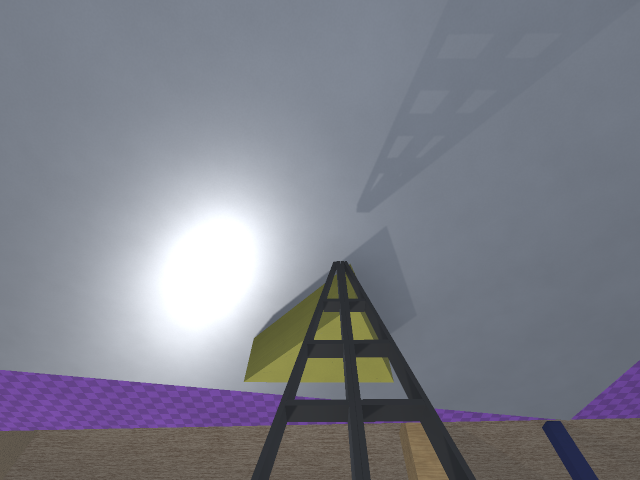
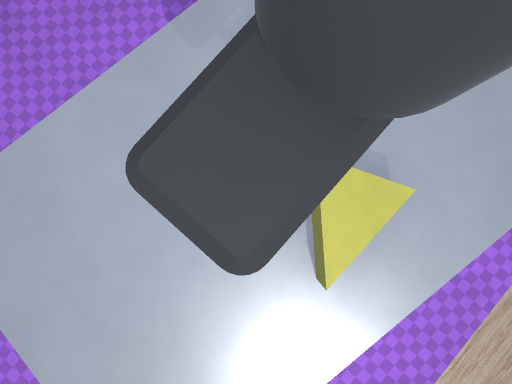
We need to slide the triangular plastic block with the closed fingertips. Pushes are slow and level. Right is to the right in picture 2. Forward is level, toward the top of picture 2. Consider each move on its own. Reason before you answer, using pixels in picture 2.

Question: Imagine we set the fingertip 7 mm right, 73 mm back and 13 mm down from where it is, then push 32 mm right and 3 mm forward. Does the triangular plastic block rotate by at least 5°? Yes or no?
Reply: Center of mass: (345, 210)
Path: (296, 241) to (335, 238)
Looking along the push, its line passes 22 mm right of the center of mass.
Pushing on the right turns it counterclockwise.
Answer: Yes

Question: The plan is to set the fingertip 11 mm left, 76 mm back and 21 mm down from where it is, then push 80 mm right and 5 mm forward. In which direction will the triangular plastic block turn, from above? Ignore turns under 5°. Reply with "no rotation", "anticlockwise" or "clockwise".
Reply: Center of mass: (345, 210)
Path: (274, 243) to (368, 238)
Looking along the push, its line passes 25 mm right of the center of mass.
Pushing on the right turns it counterclockwise.
Answer: anticlockwise
